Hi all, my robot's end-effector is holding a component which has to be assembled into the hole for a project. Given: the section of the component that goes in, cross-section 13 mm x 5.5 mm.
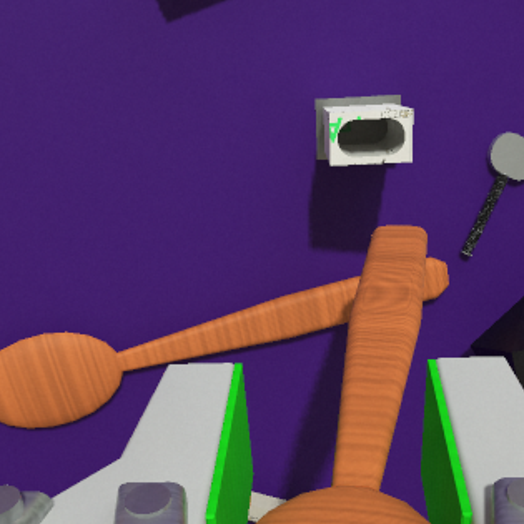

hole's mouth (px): (371, 137)
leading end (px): (400, 232)
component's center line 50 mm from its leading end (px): (385, 317)
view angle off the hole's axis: 7°
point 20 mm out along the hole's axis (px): (380, 144)
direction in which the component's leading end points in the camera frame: [0.18, -0.50, 0.85]
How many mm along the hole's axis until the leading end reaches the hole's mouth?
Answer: Can't tell exactly when looking along the axis: about 0 to 18 mm. A look from the side would settle it.
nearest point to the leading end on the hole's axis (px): (372, 138)
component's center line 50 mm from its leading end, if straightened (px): (437, 285)
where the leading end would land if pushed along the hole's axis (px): (399, 230)
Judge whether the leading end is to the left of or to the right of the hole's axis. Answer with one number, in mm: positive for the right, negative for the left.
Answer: 7.7
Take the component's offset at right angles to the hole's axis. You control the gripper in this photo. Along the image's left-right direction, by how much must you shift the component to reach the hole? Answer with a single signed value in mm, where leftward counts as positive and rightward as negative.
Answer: +7.7 mm
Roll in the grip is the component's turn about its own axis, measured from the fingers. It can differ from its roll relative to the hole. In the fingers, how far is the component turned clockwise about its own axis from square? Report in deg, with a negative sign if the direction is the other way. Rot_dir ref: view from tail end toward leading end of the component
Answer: 0
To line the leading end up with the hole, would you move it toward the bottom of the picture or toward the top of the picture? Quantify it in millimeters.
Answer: up, 21.3 mm
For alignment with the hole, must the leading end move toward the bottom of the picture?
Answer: no
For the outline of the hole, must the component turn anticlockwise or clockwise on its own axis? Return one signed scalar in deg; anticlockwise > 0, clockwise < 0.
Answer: 1
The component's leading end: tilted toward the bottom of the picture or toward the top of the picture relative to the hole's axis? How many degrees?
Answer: up, 7°
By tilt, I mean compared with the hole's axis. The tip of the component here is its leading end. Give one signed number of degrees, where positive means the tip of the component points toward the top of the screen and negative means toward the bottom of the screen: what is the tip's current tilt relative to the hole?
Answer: 7
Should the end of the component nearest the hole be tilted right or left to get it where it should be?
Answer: left
